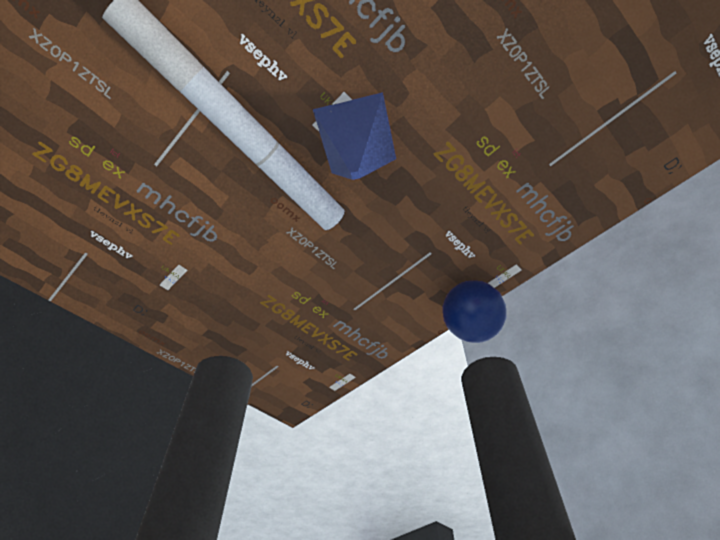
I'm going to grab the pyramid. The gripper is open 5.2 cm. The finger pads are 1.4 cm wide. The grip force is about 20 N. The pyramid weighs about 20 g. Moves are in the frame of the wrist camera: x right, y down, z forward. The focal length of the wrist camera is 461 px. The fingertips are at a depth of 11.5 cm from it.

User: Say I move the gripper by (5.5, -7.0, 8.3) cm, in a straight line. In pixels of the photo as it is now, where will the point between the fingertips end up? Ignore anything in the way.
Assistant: (485, 167)

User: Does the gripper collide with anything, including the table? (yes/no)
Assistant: no
